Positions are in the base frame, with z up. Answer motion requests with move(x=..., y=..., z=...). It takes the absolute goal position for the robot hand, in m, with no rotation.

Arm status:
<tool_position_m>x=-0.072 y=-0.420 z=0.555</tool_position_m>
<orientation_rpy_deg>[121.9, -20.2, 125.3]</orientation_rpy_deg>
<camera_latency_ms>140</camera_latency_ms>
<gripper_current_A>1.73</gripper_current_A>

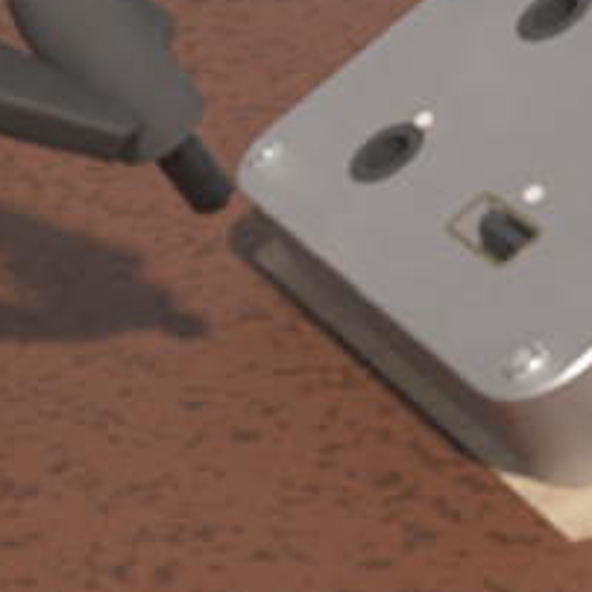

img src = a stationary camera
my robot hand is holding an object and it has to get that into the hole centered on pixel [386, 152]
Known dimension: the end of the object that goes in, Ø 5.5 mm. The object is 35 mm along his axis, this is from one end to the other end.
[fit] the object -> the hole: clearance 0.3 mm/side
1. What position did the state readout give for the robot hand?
x=-0.072 y=-0.420 z=0.555

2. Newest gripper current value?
1.73 A
